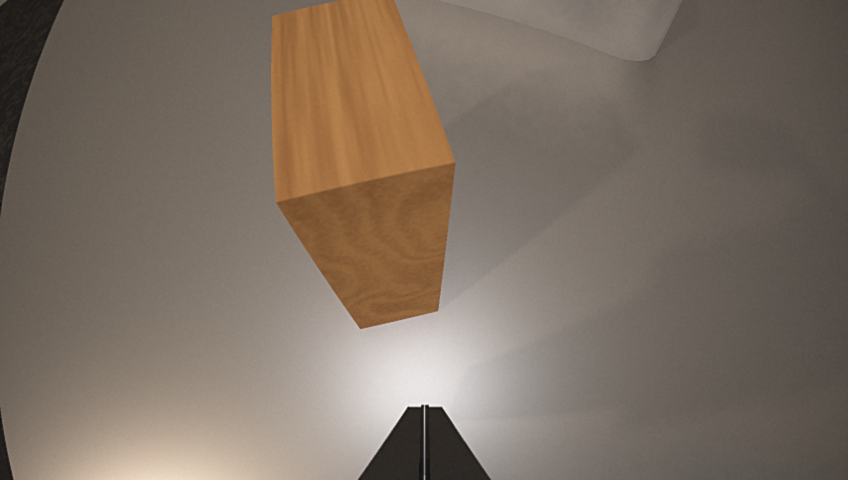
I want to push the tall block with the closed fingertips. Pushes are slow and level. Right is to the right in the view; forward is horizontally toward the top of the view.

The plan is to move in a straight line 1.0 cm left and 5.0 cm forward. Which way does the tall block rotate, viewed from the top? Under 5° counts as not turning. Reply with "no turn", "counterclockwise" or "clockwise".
no turn
